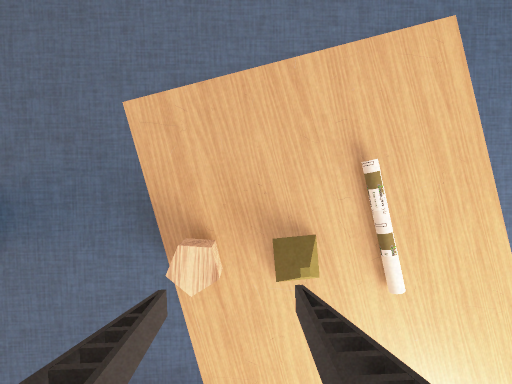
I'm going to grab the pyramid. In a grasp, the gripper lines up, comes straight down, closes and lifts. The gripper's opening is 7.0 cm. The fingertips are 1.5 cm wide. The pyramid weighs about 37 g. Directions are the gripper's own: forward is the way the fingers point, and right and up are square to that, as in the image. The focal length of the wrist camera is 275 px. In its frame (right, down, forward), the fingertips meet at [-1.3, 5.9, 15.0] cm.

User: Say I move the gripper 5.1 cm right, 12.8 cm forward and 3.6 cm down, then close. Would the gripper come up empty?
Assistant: No.
